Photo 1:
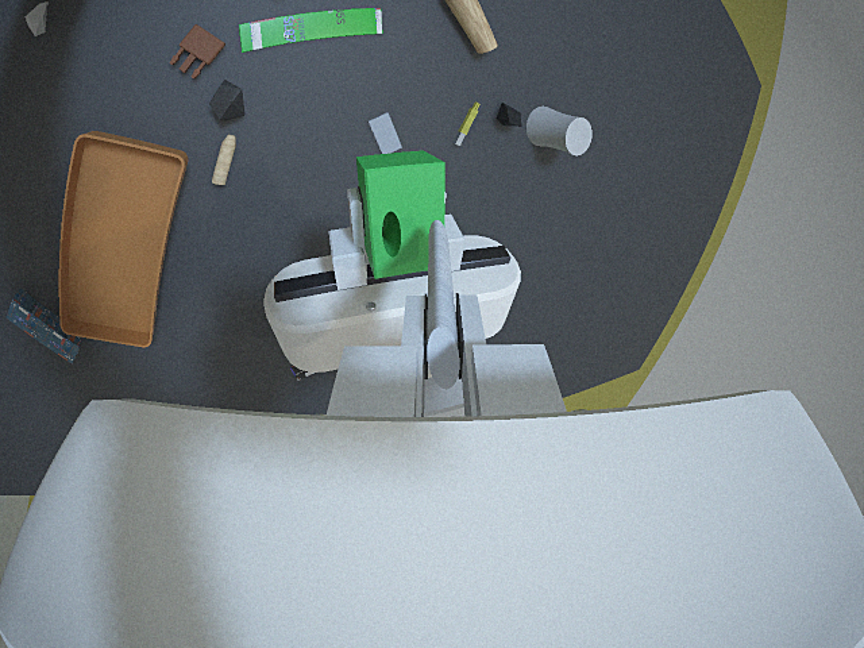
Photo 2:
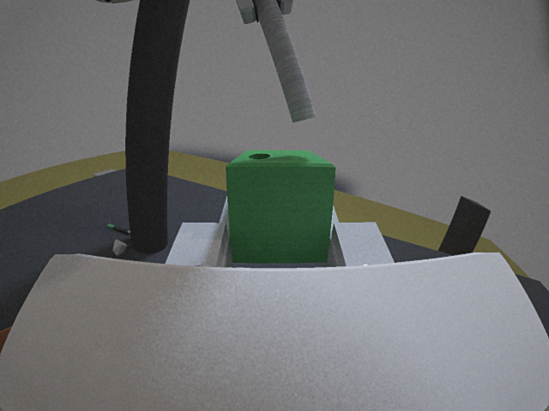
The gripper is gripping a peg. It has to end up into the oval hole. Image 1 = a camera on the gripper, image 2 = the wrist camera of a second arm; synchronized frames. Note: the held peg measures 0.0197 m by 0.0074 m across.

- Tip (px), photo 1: (438, 244)
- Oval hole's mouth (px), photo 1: (391, 234)
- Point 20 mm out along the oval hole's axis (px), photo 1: (402, 255)
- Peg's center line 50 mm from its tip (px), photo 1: (442, 324)
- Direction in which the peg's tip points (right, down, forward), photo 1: [0.00, -0.62, 0.79]
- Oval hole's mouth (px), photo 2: (259, 156)
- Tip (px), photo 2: (303, 119)
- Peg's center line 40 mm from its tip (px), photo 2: (271, 20)
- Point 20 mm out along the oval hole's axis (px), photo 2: (259, 100)
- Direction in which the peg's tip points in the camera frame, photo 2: [0.28, 0.90, 0.32]
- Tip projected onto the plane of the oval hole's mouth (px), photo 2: (303, 156)
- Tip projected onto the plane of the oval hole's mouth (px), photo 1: (429, 231)
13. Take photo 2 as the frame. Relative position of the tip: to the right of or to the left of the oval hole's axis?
Right
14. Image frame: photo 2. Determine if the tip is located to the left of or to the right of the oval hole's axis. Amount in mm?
Right, 15.4 mm
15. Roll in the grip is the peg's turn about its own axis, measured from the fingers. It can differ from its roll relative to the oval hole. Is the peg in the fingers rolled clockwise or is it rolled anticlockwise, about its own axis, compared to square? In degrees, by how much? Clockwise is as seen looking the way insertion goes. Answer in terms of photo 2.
Anticlockwise, 5.3°
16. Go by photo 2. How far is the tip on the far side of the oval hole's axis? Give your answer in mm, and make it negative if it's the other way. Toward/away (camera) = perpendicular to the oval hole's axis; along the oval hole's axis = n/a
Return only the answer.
-0.3
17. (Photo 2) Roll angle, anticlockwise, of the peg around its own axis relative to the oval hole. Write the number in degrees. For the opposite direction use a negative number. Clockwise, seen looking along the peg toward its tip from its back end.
5.3
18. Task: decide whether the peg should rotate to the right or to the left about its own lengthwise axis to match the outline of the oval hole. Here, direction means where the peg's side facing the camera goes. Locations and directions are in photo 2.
Left
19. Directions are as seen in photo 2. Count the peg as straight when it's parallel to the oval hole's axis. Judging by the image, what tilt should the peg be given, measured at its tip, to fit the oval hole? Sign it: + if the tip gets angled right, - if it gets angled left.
-16.5°
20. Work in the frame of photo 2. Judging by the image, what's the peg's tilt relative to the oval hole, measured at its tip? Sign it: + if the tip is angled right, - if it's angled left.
16.5°
